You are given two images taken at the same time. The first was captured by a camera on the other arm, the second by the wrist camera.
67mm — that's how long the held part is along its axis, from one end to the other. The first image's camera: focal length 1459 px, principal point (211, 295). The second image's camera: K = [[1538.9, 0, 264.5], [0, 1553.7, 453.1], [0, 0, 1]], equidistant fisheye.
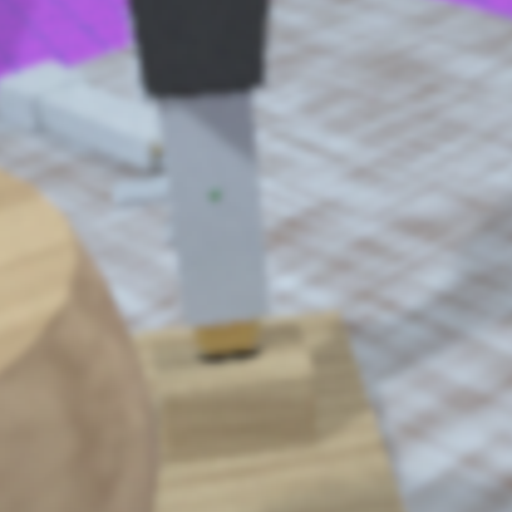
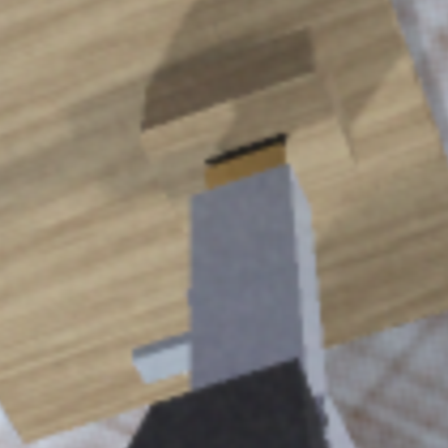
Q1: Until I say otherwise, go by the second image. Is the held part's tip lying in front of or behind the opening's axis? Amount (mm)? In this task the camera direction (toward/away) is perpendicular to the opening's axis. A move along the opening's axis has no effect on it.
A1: 0 mm

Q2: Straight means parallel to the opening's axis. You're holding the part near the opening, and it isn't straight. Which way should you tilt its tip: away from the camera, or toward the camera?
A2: away

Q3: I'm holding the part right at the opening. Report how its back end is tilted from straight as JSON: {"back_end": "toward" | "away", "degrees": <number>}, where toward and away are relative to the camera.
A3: {"back_end": "away", "degrees": 8}
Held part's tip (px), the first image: (228, 345)
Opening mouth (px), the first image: (230, 356)
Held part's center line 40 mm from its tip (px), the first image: (207, 140)
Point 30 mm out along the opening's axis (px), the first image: (218, 194)
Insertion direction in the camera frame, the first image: [0.07, 0.86, 0.50]
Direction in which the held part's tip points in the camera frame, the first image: [0.09, 0.79, 0.61]
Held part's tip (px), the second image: (248, 163)
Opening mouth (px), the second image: (249, 156)
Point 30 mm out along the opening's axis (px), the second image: (251, 280)
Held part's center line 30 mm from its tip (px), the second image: (255, 317)
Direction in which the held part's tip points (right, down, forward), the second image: [-0.04, -0.74, 0.67]
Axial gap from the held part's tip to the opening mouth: 2 mm
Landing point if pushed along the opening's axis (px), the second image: (248, 155)
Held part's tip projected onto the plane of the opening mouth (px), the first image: (229, 356)

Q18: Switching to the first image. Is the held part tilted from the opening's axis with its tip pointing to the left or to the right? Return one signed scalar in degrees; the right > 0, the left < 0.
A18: 1
